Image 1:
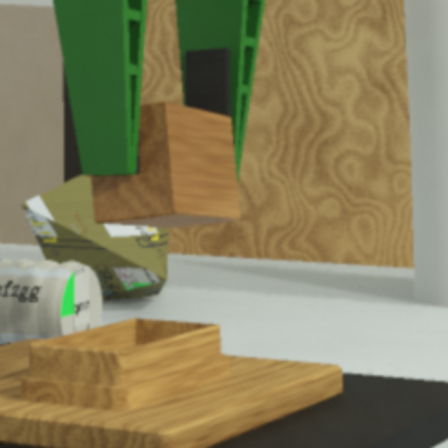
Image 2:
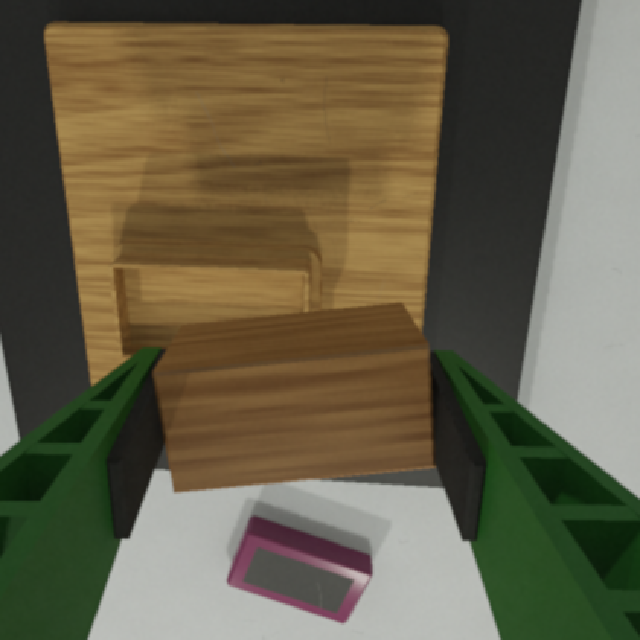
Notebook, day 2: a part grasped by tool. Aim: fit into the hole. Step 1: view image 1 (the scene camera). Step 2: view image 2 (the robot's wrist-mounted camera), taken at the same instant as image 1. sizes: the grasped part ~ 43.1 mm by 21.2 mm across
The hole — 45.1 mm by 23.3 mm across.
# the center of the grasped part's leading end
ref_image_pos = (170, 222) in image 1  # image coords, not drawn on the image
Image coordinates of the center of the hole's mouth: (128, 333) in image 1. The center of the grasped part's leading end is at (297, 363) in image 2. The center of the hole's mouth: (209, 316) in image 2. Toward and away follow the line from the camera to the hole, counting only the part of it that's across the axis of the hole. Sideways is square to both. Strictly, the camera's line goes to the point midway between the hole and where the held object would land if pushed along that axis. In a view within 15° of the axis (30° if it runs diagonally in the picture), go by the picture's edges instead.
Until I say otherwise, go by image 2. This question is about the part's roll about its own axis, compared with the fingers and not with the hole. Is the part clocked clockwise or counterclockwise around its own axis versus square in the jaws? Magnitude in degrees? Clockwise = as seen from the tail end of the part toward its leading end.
Counterclockwise, 7°
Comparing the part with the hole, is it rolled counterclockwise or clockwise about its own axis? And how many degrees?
Counterclockwise, 7°
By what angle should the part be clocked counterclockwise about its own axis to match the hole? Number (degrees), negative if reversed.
-7
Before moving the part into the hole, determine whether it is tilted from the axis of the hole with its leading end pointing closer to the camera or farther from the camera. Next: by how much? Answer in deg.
Farther, 9°
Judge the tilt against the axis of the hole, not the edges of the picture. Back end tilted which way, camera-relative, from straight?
Toward the camera.
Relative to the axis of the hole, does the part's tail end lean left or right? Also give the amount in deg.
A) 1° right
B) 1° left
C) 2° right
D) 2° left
C
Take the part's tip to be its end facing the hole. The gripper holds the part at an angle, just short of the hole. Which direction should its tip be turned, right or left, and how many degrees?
Right, 2 degrees
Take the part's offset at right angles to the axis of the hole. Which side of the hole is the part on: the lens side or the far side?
the lens side
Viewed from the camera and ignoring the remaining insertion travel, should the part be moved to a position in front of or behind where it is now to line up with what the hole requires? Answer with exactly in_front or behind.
behind
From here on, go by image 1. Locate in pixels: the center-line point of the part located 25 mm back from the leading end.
(161, 123)
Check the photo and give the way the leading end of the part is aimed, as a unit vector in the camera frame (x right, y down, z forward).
[0.08, 0.98, -0.19]
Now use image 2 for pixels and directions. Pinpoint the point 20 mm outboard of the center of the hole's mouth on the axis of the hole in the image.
(188, 354)
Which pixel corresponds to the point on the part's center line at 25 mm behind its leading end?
(297, 416)
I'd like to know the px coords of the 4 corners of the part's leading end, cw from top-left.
(185, 326), (398, 304), (405, 399), (200, 420)
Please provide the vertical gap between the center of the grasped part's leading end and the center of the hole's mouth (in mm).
25 mm
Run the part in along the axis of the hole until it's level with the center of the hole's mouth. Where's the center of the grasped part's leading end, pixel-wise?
(307, 314)
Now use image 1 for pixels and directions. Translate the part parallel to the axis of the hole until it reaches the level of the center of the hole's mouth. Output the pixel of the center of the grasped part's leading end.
(171, 320)
